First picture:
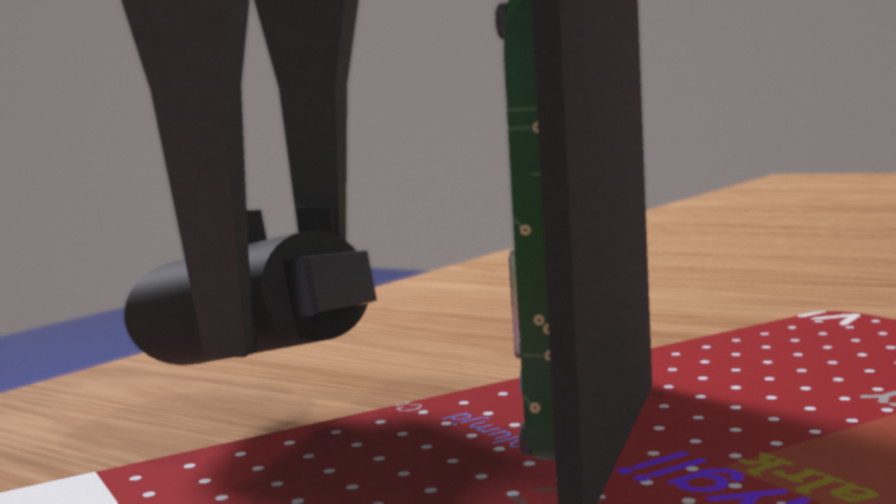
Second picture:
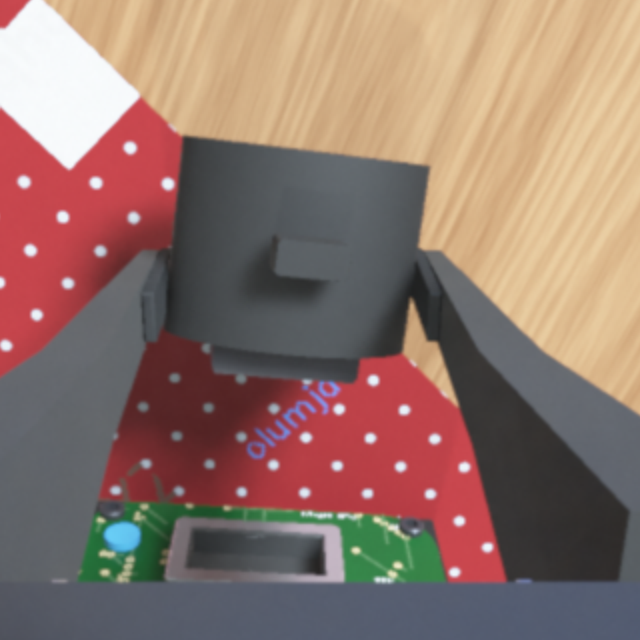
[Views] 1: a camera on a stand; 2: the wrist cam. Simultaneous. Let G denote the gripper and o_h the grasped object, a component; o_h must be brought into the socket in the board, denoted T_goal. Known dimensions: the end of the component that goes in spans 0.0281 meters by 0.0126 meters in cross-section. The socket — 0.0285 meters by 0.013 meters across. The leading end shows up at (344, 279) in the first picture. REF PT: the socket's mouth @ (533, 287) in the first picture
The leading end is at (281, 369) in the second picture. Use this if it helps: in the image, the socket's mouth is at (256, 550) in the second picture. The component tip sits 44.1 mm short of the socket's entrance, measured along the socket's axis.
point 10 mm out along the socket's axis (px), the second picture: (259, 511)
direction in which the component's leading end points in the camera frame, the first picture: [0.90, -0.19, -0.40]
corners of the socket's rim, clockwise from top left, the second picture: (194, 528), (321, 535), (323, 573), (187, 566)

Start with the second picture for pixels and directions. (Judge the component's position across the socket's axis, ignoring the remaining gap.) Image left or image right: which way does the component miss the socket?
Image right

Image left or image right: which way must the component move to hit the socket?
Image left
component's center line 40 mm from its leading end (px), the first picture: (202, 309)
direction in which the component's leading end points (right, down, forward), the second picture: [-0.12, 0.98, 0.16]
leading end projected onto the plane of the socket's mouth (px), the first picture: (535, 278)

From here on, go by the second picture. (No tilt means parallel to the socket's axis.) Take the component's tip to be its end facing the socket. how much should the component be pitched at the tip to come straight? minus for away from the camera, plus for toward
-11°

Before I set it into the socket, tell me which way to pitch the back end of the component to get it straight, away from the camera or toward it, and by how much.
Toward the camera by 11°
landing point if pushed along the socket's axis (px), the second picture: (268, 555)
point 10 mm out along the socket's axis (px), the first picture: (487, 287)
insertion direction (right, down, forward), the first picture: [0.95, -0.02, -0.32]

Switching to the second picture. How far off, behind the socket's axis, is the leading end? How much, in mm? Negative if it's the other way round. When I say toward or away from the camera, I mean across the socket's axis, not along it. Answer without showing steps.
-1.5

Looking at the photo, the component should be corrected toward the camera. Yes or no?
No

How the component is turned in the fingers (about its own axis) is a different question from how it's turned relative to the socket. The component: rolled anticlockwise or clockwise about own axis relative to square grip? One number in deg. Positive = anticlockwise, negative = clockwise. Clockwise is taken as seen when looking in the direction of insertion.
8

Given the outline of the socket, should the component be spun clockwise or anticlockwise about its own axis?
clockwise
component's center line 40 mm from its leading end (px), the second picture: (306, 166)

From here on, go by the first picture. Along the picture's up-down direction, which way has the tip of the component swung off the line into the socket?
Upward

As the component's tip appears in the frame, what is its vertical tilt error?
Tip tilted up
